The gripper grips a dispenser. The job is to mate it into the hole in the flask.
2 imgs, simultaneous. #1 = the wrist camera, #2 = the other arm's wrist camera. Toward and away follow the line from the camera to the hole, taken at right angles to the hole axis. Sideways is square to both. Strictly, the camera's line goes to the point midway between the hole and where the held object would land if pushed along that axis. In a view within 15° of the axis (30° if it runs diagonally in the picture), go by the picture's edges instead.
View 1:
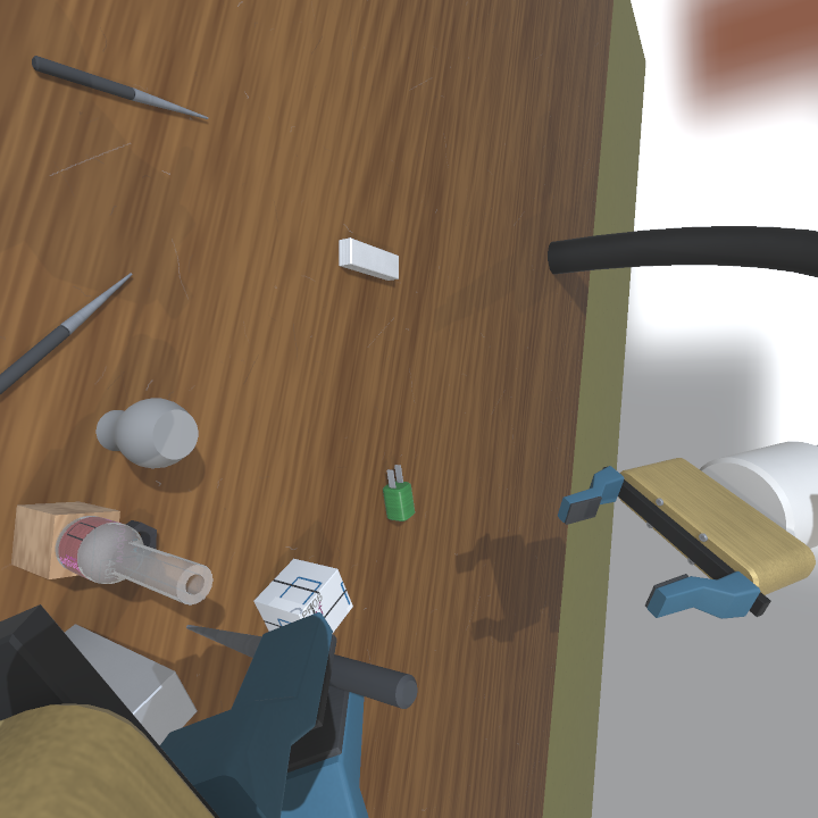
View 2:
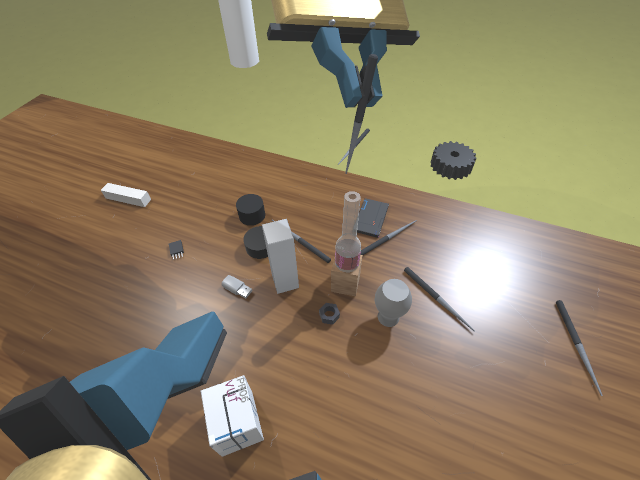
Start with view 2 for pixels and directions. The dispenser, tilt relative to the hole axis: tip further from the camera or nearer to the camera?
Nearer
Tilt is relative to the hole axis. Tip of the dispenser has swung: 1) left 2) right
1
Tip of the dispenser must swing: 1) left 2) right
2
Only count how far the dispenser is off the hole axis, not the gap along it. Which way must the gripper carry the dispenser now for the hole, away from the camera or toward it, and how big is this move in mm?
Toward the camera, 12 mm.
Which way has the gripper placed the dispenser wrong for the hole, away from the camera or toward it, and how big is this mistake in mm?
Away from the camera, 12 mm.
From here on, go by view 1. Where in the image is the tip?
(188, 626)
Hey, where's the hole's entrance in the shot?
(195, 584)
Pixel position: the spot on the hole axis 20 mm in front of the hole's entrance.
(227, 596)
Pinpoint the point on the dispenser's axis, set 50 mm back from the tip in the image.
(274, 652)
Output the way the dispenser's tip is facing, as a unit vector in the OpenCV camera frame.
[-0.73, 0.13, 0.67]
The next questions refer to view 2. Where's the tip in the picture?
(346, 173)
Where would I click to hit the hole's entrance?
(352, 196)
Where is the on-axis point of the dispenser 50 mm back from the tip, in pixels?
(358, 120)
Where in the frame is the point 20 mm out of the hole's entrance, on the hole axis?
(354, 178)
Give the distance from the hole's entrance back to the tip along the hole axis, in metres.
0.016 m
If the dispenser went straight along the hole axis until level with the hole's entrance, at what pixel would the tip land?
(345, 187)
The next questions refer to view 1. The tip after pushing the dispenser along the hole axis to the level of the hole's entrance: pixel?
(164, 615)
